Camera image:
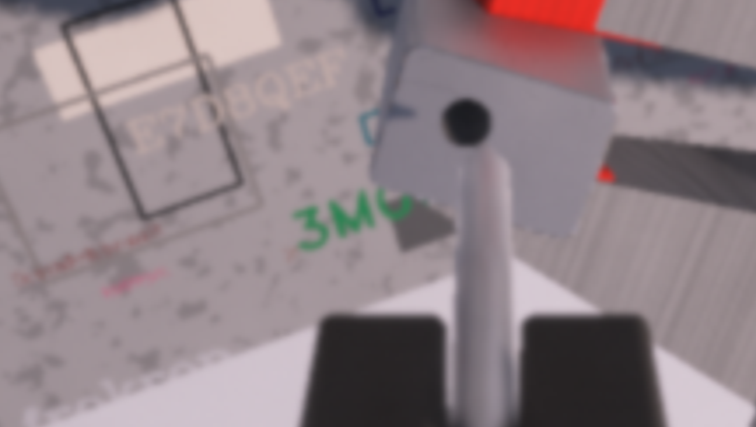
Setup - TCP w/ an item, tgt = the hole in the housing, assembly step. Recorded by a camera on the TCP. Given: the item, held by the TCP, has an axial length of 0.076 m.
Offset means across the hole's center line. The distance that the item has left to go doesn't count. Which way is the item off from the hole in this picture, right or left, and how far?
Right, 2 mm
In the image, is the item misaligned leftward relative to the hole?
No
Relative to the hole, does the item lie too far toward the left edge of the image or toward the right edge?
It lies too far toward the right edge.
